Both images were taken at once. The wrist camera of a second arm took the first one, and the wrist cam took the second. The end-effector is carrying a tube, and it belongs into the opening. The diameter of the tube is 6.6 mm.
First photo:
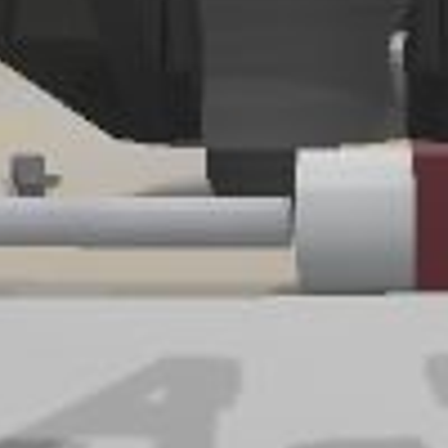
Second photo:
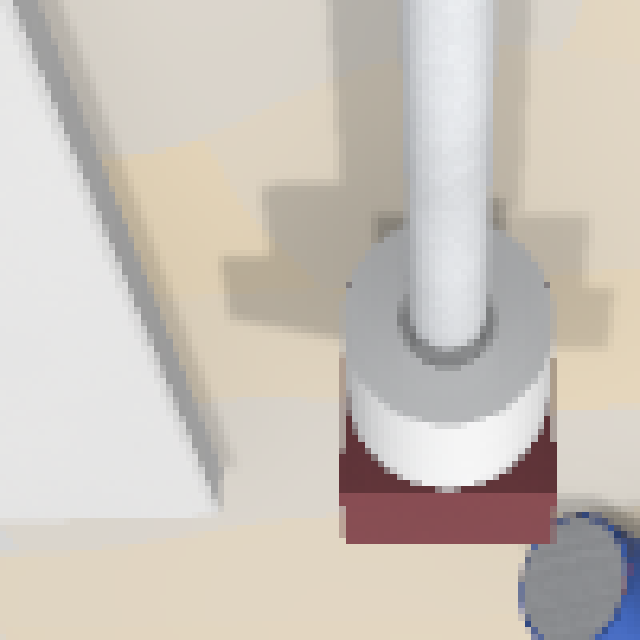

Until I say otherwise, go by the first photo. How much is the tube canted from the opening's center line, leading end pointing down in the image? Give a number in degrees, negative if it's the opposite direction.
0
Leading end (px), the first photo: [291, 222]
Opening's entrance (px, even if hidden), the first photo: [299, 220]
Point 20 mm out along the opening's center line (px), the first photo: [145, 220]
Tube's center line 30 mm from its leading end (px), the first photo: [62, 222]
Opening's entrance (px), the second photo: [448, 318]
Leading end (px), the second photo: [448, 310]
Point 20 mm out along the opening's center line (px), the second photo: [447, 213]
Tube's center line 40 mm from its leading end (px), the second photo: [448, 80]
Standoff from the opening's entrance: 1 mm
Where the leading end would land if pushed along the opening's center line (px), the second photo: [448, 315]
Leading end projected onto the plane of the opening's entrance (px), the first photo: [299, 222]
